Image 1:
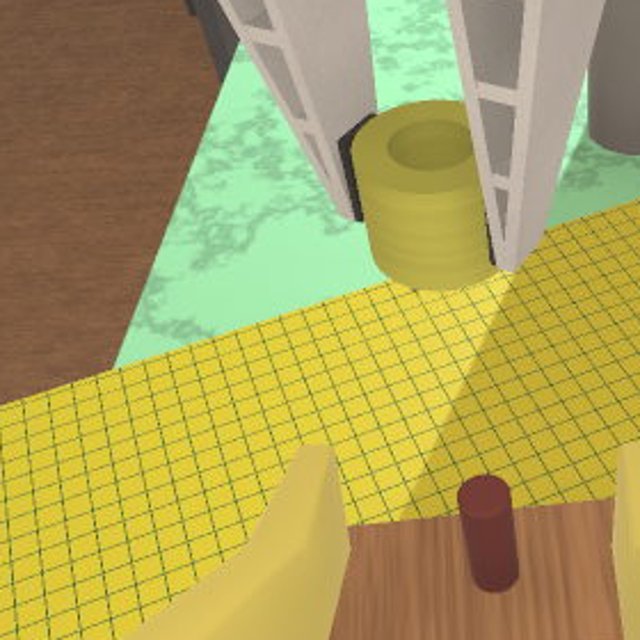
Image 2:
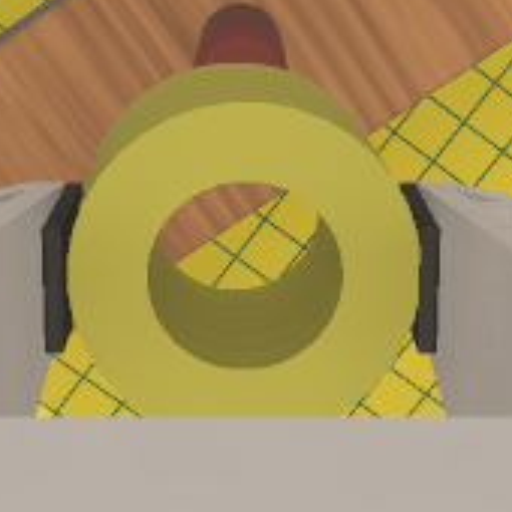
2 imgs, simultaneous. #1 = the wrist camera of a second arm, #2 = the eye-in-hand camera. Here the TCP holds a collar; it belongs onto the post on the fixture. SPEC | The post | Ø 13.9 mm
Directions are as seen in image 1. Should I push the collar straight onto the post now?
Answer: Yes. It's lined up and straight, so guide it straight on.
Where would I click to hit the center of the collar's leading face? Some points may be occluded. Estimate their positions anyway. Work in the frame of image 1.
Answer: (443, 242)
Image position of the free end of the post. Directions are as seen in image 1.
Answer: (483, 493)
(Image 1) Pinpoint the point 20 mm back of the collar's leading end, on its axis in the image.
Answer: (432, 146)
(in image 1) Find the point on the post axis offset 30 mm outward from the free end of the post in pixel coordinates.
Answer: (471, 416)
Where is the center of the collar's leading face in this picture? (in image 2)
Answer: (235, 210)
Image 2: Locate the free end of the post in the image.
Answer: (240, 78)
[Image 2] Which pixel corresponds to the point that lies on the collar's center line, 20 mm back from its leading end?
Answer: (244, 275)
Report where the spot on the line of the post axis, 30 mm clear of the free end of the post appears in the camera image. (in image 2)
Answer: (240, 115)
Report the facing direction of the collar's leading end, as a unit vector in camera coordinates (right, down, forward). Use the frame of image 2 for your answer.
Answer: [-0.04, -0.22, 0.97]
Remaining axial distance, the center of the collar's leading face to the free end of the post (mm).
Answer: 78.5 mm
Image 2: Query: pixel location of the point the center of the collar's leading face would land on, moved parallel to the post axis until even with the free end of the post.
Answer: (237, 78)
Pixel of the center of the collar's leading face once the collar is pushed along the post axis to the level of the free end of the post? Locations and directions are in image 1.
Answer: (482, 492)
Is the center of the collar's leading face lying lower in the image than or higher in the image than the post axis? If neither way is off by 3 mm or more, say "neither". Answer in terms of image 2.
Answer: neither
